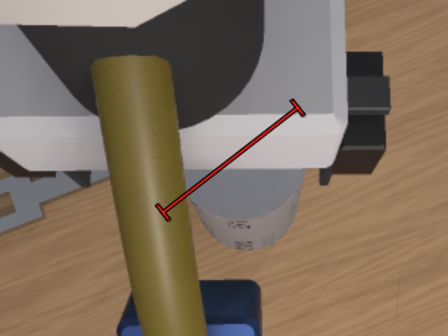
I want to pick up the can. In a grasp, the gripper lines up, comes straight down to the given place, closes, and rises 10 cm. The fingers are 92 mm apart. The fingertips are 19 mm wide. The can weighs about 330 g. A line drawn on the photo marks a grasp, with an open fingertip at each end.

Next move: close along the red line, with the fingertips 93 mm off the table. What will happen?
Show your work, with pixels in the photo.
Open fingertips: [162, 212] and [297, 107]
Way in: clear.
The fingers overlap it by 29 mm from their tips.
Width at the pads: 65 mm
Once gripped, the pads press on it head-on.
Weight: about 330 g
Center of mass: [244, 180], 8 mm horizontally from the middle of where it's gripped
The pads can hold that.
Answer: It's held firmly, and lifts cleanly.
